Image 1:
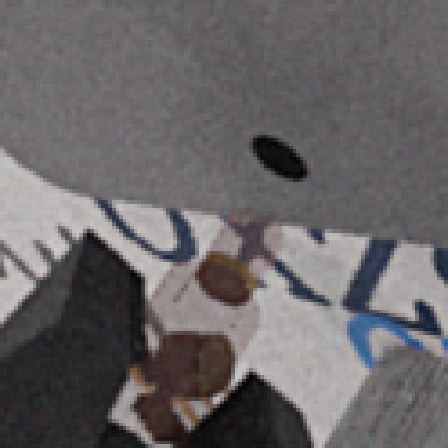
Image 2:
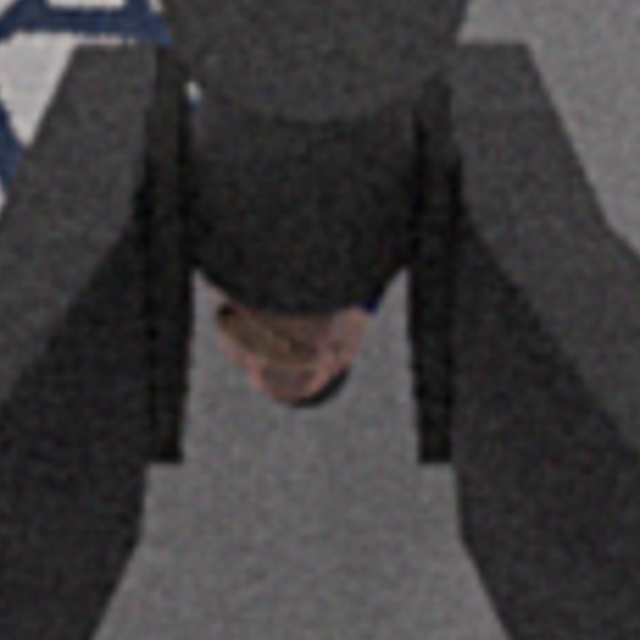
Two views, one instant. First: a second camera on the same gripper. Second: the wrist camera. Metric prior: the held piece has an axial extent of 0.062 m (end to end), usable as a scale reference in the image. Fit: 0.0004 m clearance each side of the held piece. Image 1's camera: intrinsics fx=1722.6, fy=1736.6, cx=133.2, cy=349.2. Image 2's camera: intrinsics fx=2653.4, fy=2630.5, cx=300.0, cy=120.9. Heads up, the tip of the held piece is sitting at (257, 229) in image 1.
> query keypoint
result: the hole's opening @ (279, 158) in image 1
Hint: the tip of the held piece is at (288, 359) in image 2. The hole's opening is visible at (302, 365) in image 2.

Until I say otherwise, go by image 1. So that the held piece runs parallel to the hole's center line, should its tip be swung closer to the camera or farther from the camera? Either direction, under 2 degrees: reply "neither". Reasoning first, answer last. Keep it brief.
If it were straight, the held piece would be seen about 64° from end-on
It's seen about 53° from end-on
Its rear end leans 64 - 53 = 11° closer to the camera, so its tip points farther from the camera
So: closer
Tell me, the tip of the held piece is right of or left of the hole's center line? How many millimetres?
2.3 mm right
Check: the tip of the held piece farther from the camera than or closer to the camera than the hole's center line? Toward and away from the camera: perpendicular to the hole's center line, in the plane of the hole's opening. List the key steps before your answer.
Image 1: tip at (257, 229), hole at (279, 158)
Image 2: tip at (288, 359), hole at (302, 365)
Let g be the gap along the axis, d the offset away from image 1's camera, and s the offset to the right in image 1
s ≈ 2.3 mm
In image 1 it looks 7.1 mm out along the axis: 0.88 g + 0.48 d = 7.1
In image 2 it looks 0.5 mm out along the axis: 0.47 g + 0.85 d - 0.23 s = 0.5
Solving: g = 10.6 mm, d = -4.7 mm
So: closer
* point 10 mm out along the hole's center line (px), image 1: (231, 228)
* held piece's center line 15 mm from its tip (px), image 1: (190, 334)
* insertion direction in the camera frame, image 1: [0.53, -0.77, 0.36]
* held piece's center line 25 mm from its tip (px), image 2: (296, 235)
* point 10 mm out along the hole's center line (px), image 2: (302, 301)
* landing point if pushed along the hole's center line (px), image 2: (288, 426)
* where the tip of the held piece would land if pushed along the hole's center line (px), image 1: (309, 153)
